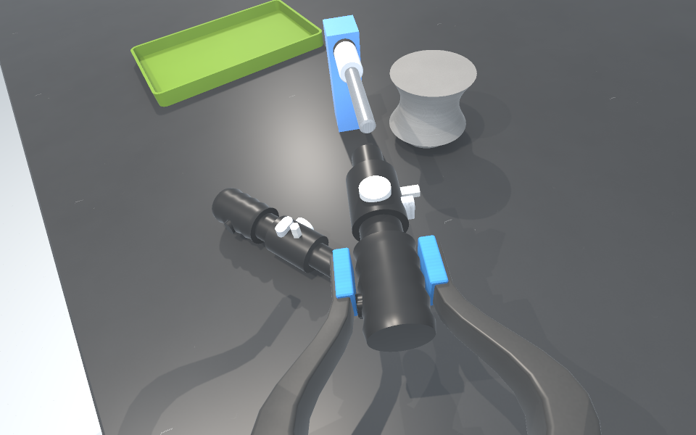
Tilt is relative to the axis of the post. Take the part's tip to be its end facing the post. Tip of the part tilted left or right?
Right

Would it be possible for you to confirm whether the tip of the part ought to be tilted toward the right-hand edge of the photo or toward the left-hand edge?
It ought to be tilted toward the left-hand edge.

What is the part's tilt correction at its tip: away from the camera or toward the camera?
The tip needs 3° toward the camera.

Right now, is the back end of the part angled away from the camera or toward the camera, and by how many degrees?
Toward the camera, 3 degrees

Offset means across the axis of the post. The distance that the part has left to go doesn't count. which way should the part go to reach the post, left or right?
right
